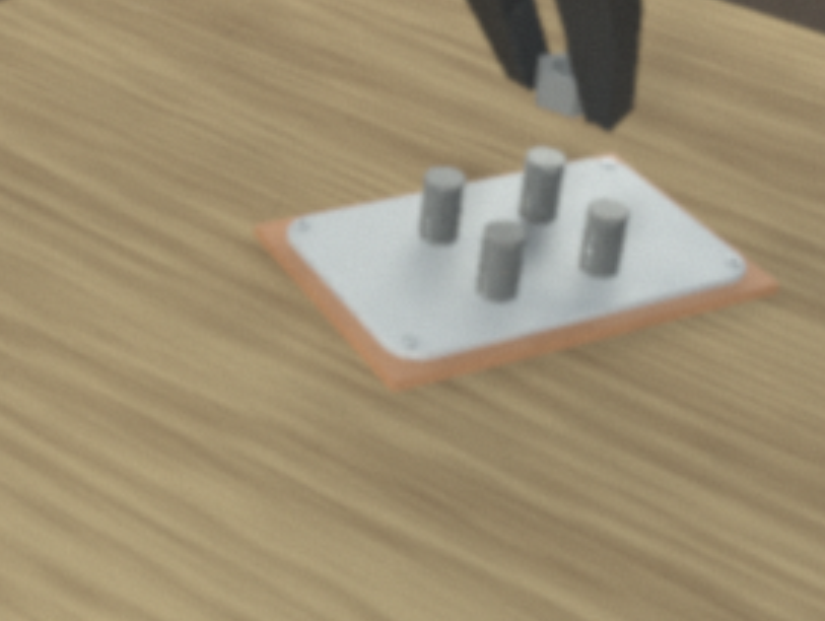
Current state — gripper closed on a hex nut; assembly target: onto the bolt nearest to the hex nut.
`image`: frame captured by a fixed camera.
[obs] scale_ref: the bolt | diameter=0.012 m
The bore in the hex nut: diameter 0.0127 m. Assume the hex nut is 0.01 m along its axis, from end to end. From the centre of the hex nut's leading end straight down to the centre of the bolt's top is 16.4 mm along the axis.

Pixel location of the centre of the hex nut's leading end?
(569, 100)
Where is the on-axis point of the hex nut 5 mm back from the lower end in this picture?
(571, 84)
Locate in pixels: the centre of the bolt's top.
(546, 156)
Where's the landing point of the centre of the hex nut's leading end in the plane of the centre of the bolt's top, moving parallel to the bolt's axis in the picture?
(561, 151)
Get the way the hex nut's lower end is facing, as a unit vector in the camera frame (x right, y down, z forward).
[-0.09, 0.89, 0.45]
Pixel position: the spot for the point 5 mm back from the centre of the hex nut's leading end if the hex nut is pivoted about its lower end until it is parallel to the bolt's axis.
(571, 84)
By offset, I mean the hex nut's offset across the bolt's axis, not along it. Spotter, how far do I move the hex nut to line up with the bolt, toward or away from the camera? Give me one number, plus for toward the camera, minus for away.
+5 mm
